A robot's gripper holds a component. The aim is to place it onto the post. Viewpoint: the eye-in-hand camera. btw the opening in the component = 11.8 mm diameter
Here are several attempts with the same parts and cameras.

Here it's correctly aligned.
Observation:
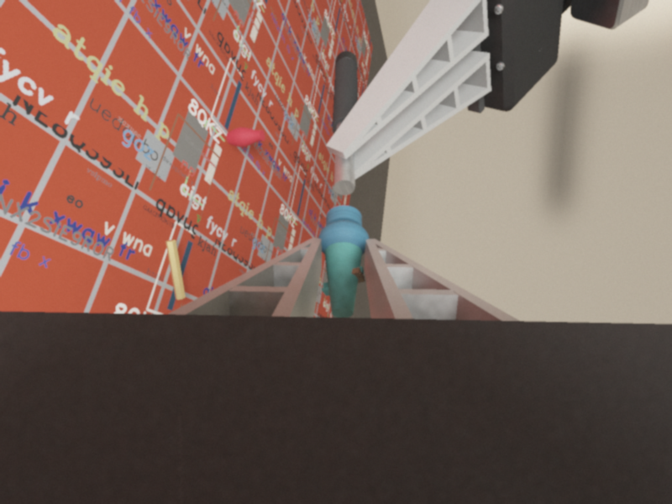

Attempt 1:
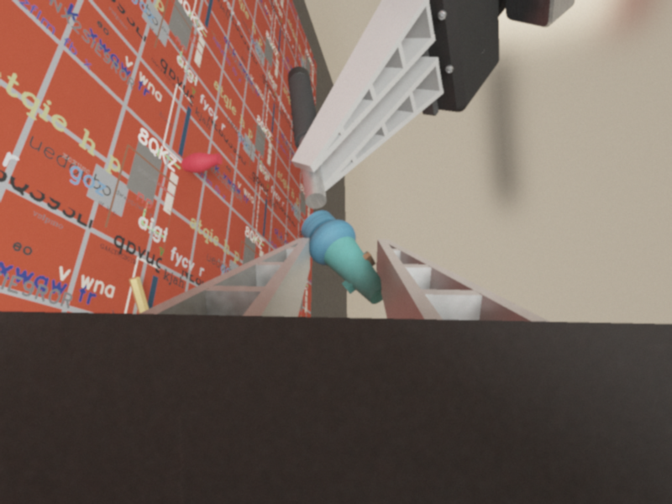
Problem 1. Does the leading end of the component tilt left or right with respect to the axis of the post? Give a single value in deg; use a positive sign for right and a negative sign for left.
-24

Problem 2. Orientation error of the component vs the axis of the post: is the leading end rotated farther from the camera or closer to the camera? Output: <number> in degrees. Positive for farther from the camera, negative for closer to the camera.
5

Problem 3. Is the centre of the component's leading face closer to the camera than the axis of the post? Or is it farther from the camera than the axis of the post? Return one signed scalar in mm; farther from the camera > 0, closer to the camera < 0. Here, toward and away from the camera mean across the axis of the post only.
2.2

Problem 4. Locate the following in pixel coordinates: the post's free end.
(315, 201)

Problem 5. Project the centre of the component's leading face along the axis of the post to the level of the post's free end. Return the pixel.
(314, 204)

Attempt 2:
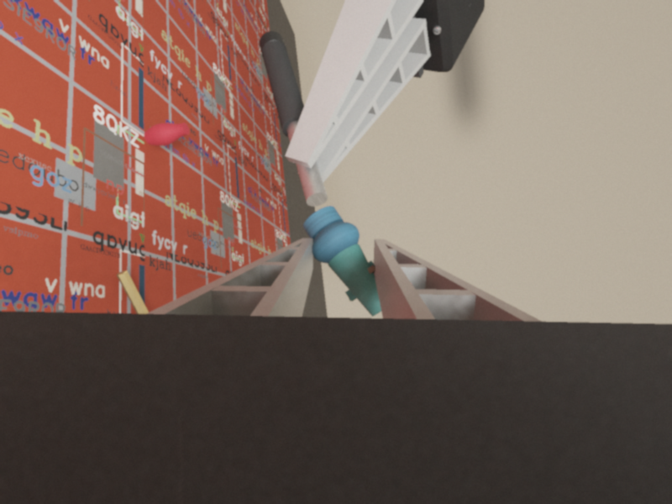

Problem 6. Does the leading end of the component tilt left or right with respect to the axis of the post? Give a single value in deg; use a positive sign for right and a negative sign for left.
-17

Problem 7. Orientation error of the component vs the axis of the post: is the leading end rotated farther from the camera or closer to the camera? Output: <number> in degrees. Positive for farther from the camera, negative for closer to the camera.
-12

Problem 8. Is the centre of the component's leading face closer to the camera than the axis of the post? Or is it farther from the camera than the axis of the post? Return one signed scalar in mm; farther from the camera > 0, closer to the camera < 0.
-4.9

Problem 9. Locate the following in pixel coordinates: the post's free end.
(317, 199)

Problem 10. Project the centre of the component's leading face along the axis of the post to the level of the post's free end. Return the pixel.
(312, 195)

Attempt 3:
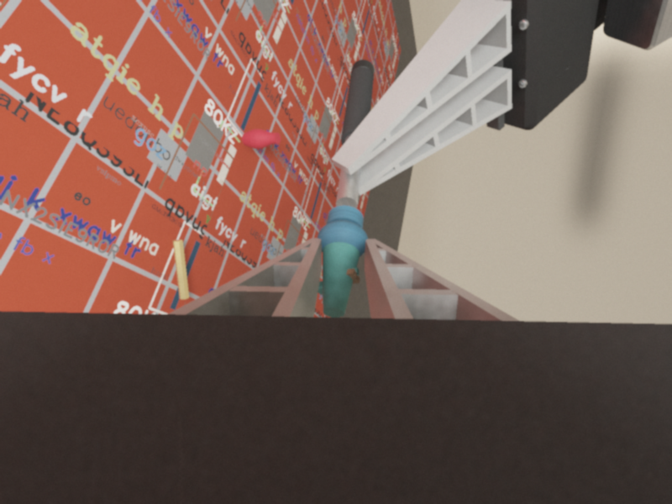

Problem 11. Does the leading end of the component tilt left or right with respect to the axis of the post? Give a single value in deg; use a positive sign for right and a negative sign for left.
0

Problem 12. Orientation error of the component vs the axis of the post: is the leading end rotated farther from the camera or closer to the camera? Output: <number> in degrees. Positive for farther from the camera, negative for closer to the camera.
0

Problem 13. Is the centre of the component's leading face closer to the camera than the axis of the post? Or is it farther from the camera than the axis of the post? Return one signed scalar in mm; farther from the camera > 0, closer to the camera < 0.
-0.1

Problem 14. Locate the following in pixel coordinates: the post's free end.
(346, 204)

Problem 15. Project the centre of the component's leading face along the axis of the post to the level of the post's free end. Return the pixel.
(347, 204)

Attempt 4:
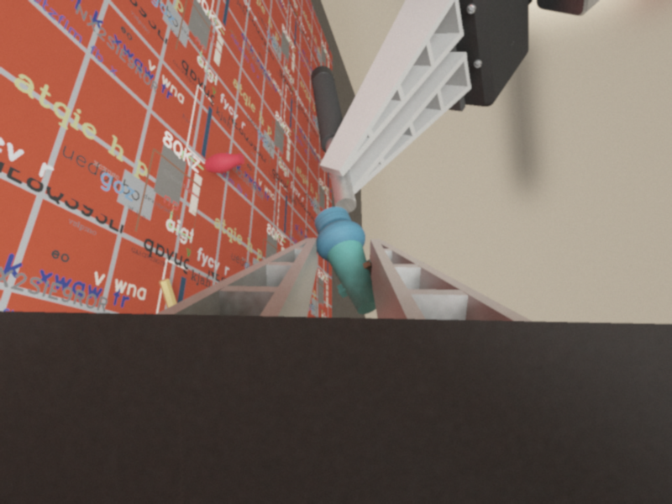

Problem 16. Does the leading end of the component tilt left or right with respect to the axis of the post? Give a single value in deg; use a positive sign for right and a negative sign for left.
-10

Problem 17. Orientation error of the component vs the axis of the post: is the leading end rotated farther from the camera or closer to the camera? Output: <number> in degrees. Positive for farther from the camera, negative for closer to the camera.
0

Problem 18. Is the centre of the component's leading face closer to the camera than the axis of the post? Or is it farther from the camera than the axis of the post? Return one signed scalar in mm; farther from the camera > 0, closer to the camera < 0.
-2.0

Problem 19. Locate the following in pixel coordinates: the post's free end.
(345, 205)

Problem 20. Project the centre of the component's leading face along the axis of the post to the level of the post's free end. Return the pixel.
(329, 206)

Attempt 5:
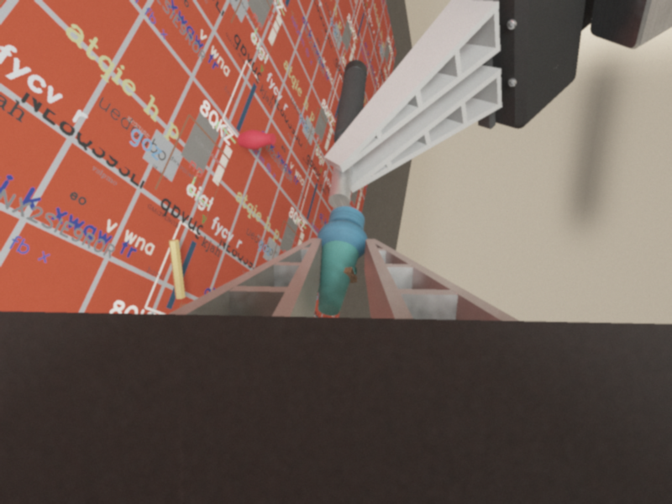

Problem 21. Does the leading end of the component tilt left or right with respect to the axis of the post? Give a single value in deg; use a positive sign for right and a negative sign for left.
4

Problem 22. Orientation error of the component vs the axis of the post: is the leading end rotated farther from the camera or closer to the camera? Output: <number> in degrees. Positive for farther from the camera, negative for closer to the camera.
2

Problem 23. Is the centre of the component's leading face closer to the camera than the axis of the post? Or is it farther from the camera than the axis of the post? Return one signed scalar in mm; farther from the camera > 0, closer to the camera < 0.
-0.5

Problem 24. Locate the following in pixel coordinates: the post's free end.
(339, 201)

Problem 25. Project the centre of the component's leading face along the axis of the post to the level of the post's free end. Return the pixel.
(348, 202)

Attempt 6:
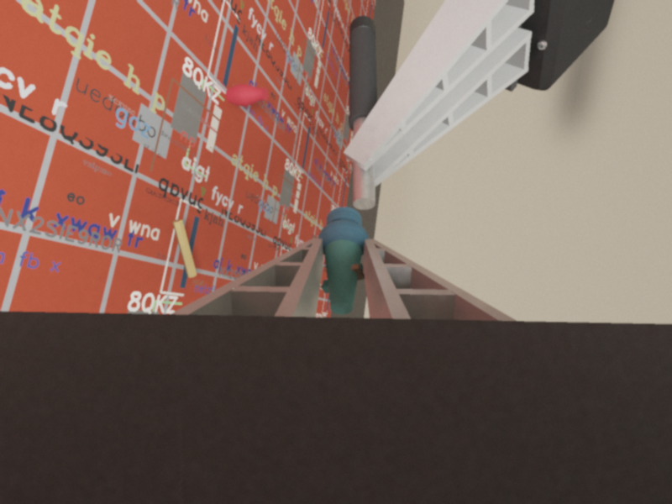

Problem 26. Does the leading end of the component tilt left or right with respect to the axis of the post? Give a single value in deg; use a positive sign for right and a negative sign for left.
0

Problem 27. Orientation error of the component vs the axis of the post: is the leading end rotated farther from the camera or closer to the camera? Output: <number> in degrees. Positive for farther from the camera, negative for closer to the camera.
18

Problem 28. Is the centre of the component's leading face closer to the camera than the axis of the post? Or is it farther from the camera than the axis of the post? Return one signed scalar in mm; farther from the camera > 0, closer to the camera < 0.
4.6

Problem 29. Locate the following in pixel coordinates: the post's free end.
(364, 204)

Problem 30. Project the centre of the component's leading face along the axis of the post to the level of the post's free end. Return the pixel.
(344, 208)

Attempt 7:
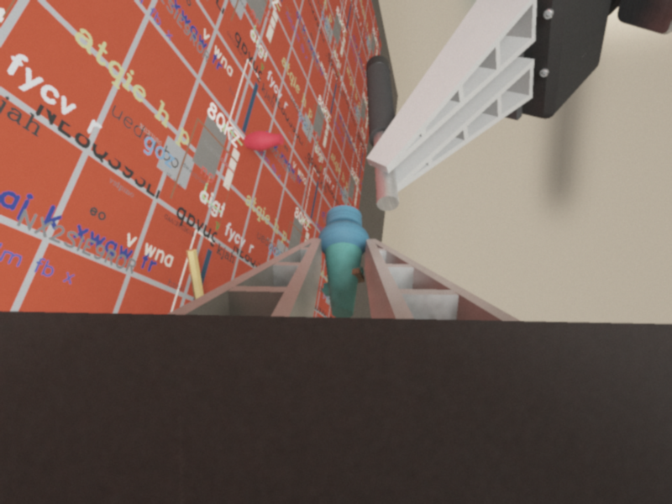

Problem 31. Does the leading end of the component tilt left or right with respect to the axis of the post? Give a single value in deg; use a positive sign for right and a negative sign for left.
0

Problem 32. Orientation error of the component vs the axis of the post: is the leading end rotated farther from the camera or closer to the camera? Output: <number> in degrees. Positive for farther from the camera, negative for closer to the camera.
0

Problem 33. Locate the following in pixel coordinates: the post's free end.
(387, 203)

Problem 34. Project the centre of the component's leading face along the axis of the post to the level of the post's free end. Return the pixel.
(344, 205)
